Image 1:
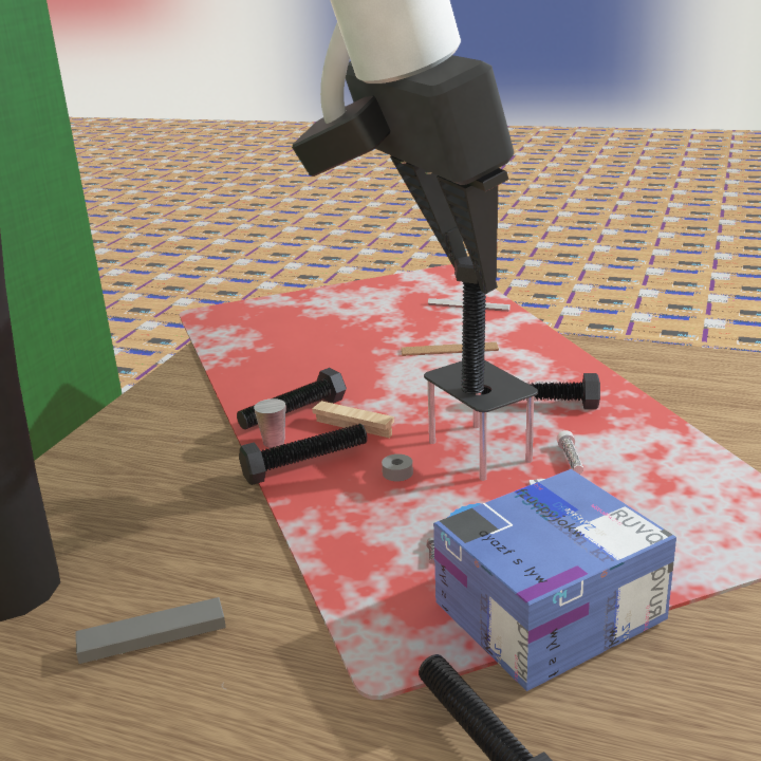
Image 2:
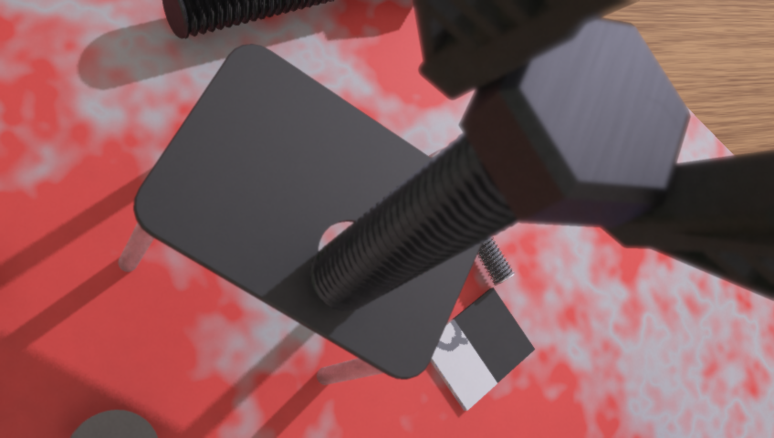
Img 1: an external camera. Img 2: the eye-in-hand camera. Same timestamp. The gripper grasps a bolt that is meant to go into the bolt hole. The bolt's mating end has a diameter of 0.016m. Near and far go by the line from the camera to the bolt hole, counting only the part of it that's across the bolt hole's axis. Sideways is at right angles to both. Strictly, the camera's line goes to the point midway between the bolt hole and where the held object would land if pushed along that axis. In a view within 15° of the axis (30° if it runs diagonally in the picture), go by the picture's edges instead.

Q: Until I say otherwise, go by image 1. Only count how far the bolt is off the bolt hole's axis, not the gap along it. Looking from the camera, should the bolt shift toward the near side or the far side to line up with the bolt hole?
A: Far side
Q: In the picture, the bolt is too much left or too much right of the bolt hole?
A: Too much left
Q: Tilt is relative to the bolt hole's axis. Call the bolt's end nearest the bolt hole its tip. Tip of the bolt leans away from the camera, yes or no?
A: No
